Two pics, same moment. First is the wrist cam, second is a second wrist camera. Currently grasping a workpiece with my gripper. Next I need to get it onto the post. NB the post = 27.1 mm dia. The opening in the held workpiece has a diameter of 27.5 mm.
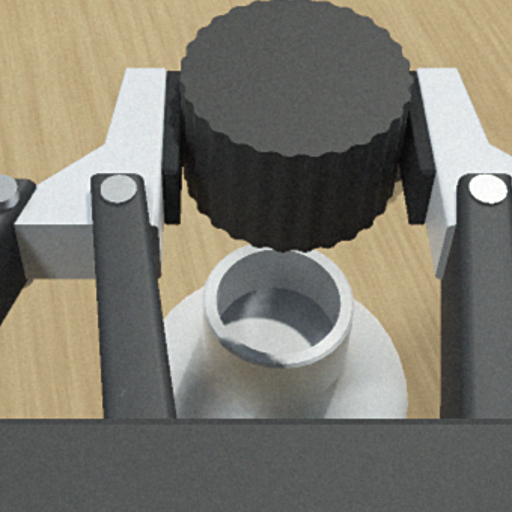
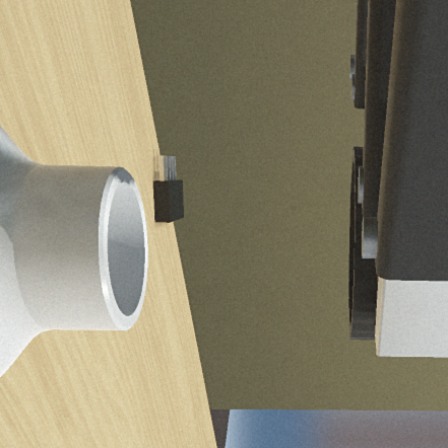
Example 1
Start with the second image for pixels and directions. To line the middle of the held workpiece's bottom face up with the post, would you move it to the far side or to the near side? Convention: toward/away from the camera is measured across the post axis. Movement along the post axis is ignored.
far side

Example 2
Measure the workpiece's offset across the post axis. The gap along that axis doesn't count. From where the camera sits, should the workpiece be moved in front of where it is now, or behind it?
behind
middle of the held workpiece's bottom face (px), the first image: (288, 167)
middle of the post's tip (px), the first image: (278, 299)
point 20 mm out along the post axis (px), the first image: (283, 229)
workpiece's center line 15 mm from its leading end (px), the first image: (293, 97)
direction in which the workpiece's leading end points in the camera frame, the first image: [0.00, 0.71, 0.70]
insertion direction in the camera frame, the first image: [0.00, 0.71, 0.70]
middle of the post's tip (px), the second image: (127, 250)
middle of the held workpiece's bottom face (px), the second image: (351, 244)
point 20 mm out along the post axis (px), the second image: (248, 252)
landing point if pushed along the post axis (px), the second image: (126, 240)
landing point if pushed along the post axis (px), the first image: (278, 308)
